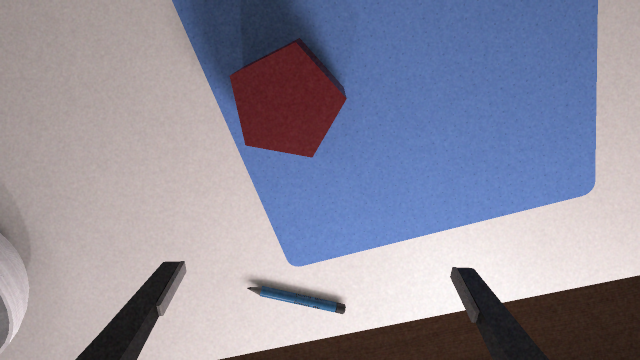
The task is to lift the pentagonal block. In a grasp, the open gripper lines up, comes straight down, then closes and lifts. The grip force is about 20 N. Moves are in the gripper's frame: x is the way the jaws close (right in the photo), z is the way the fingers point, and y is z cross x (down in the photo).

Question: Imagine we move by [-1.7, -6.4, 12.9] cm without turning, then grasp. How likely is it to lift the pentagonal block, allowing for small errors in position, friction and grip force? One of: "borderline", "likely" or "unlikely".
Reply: unlikely
